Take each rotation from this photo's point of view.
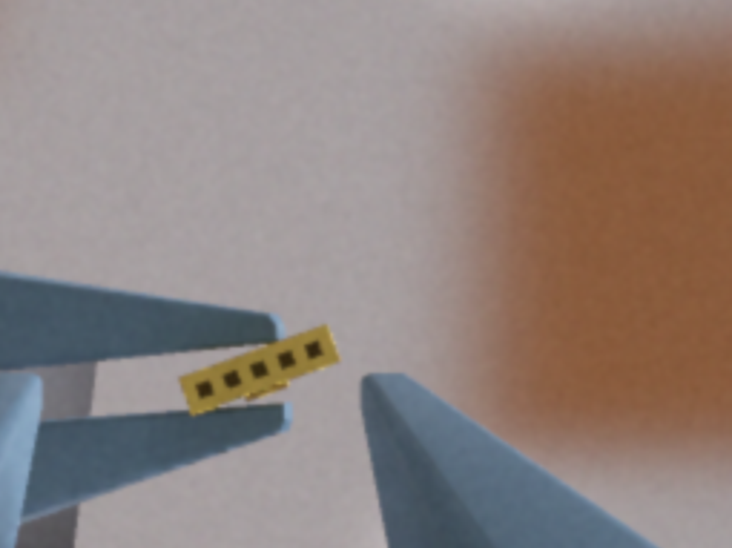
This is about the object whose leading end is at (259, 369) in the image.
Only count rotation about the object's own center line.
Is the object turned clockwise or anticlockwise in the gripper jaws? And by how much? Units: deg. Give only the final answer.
15 degrees anticlockwise

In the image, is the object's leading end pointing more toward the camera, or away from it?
Toward

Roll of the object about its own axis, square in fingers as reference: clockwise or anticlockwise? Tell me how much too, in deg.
15 degrees anticlockwise
